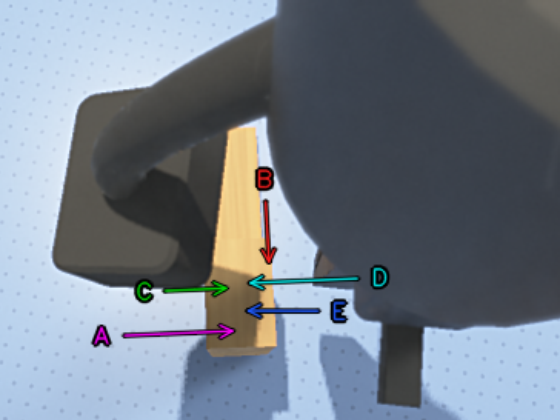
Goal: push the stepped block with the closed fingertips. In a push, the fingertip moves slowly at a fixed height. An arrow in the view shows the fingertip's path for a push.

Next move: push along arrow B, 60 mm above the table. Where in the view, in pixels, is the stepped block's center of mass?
(237, 281)

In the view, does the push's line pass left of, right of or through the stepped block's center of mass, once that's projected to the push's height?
Right of it

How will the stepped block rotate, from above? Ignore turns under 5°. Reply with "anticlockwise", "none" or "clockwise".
clockwise
